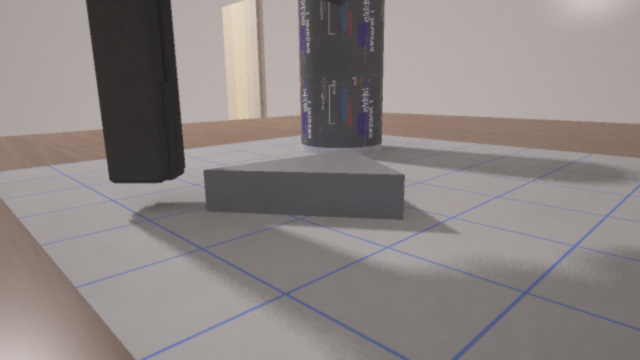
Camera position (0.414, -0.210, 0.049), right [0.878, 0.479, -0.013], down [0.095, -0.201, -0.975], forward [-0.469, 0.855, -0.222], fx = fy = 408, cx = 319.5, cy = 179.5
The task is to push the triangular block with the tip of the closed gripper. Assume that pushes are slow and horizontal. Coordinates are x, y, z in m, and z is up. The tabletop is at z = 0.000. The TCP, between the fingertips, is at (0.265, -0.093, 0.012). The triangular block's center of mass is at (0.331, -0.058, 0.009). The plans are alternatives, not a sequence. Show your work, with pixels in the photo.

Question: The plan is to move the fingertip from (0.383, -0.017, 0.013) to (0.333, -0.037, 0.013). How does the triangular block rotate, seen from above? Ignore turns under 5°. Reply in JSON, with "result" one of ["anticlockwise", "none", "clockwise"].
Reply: Center of mass: (320, 183)
Path: (462, 167) to (346, 166)
Looking along the push, its line passes 0.019 m right of the center of mass.
Pushing on the right turns it counterclockwise.
Answer: {"result": "anticlockwise"}

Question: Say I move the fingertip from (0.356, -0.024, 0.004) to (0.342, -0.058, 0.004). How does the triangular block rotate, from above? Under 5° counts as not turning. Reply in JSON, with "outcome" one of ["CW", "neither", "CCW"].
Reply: Center of mass: (320, 183)
Path: (399, 183) to (342, 196)
Looking along the push, its line passes 0.010 m left of the center of mass.
Pushing on the left turns it clockwise.
Answer: {"outcome": "CW"}

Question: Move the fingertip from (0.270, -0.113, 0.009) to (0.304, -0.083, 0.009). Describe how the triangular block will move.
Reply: Center of mass: (320, 183)
Path: (116, 195) to (233, 187)
The line of the push goes through the center of mass.
That leaves almost no lever to turn it.
Answer: It slides along with almost no turn.

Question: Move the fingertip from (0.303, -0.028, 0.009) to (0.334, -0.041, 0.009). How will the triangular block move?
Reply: Center of mass: (320, 183)
Path: (301, 165) to (343, 175)
Looking along the push, its line passes 0.017 m left of the center of mass.
Pushing on the left turns it clockwise.
Answer: It slides, and turns clockwise by about 40° (seen from above).

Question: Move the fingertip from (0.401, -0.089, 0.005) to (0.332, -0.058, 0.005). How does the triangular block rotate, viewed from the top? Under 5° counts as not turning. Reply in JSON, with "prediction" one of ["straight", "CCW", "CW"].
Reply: Center of mass: (320, 183)
Path: (478, 239) to (321, 191)
The line of the push goes through the center of mass.
The fingertip meets that side 48° from head-on, so it slides along it, and the force ends up right of the center of mass.
That turns it counterclockwise.
Answer: {"prediction": "CCW"}
